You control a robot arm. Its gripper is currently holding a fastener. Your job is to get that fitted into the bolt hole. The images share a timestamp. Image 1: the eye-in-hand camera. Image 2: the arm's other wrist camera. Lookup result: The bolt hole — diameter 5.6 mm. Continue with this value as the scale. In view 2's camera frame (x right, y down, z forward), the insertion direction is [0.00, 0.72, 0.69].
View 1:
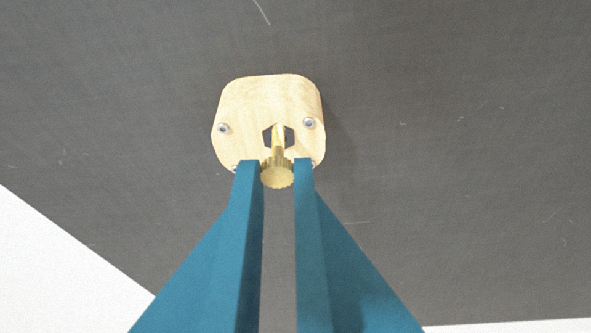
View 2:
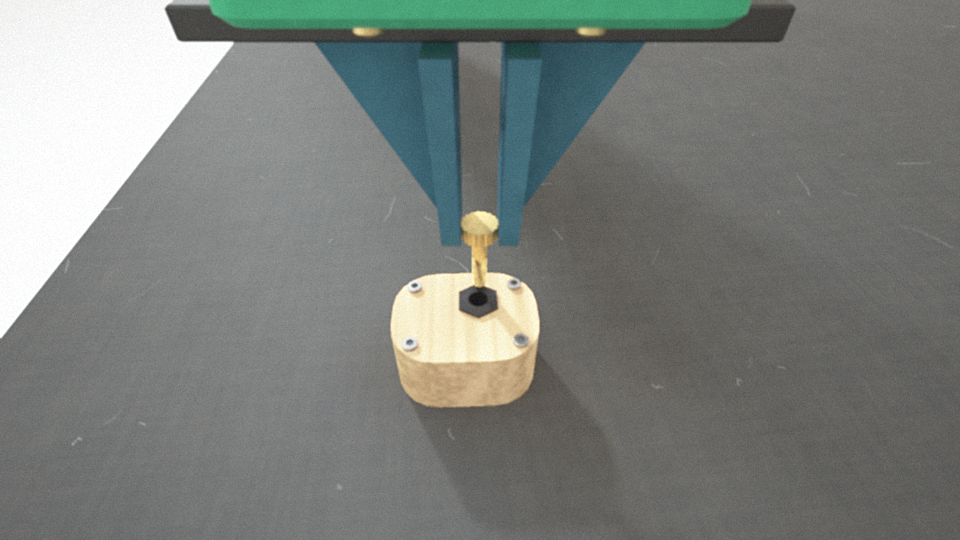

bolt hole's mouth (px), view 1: (278, 139)
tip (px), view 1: (278, 128)
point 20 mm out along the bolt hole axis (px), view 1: (277, 184)
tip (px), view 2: (479, 281)
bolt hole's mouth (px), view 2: (478, 299)
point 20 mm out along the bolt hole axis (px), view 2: (477, 243)
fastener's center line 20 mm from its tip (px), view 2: (479, 226)
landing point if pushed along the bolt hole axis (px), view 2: (479, 284)
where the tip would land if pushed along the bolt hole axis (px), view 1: (278, 126)
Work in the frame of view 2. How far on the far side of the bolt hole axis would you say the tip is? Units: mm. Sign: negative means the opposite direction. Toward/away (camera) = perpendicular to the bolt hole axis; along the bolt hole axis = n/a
5.6
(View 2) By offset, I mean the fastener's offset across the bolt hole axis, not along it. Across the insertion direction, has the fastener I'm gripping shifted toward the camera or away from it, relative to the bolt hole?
It has shifted away from the camera.
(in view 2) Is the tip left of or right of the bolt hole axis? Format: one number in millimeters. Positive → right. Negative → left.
0.4
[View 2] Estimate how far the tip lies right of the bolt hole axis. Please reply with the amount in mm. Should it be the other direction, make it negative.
0.4
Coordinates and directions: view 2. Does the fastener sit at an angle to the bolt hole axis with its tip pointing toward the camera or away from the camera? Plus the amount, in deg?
0.0 degrees
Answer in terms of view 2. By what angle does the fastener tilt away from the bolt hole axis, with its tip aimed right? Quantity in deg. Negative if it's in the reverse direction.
0.0
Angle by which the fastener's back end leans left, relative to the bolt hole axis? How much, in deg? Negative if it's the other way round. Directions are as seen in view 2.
0.0
